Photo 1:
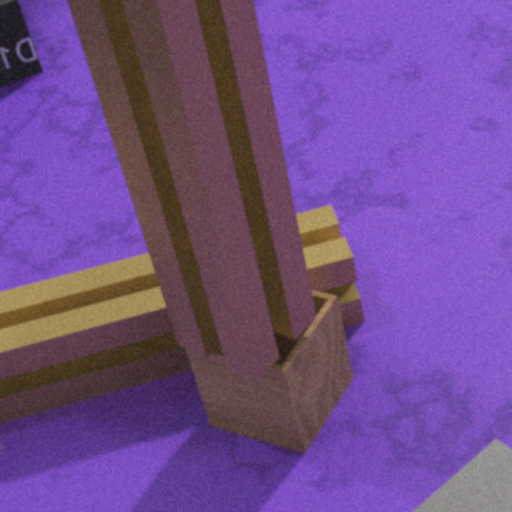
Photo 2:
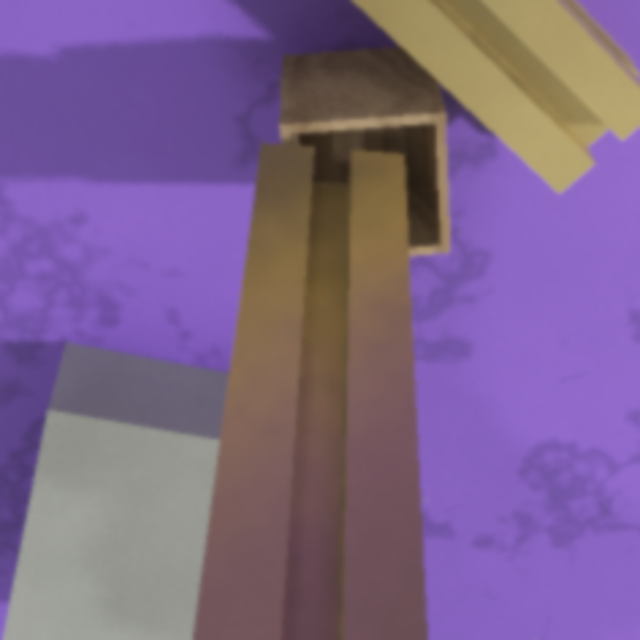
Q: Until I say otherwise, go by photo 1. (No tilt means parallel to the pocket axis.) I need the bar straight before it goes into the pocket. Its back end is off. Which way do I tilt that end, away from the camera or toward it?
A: Away from the camera.
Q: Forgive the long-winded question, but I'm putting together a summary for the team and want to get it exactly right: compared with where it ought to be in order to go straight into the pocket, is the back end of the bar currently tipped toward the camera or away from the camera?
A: Toward
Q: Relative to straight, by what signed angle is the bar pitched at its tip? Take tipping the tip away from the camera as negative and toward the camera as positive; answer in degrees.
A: -4°
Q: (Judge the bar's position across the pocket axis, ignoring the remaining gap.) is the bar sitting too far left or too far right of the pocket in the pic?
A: too far left
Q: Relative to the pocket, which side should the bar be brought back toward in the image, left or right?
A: Right
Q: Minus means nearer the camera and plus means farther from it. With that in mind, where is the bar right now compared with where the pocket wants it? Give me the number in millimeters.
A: -5.1 mm
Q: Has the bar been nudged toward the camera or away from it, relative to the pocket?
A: Toward it
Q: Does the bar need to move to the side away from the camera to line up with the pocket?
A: Yes
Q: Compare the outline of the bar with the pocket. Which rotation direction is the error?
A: Clockwise
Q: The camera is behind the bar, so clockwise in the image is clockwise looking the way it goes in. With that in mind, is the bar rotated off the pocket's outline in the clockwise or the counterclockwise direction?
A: It's rotated off in the clockwise direction.
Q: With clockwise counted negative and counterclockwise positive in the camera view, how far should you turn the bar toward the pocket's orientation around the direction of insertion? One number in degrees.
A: +9°
